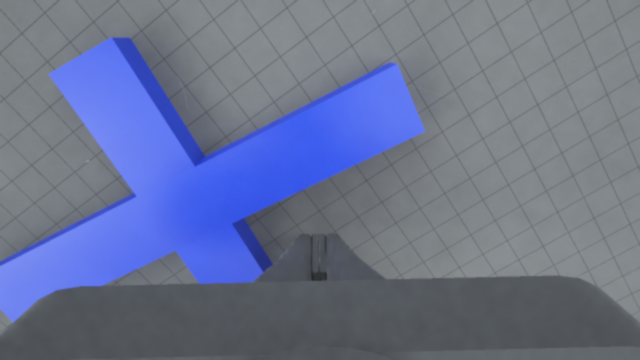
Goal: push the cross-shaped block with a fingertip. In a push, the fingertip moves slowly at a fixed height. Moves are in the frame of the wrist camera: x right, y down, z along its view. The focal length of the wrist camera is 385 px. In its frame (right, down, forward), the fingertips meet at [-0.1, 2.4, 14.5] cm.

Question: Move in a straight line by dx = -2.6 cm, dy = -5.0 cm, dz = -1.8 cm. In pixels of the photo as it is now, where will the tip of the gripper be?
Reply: [240, 101]

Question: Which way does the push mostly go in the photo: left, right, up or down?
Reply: up

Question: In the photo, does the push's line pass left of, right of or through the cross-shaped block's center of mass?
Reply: Right of it

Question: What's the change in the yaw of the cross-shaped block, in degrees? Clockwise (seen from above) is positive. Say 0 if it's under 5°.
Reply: -29

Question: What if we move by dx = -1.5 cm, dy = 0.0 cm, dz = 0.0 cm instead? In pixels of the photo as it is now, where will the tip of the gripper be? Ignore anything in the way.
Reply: [277, 243]
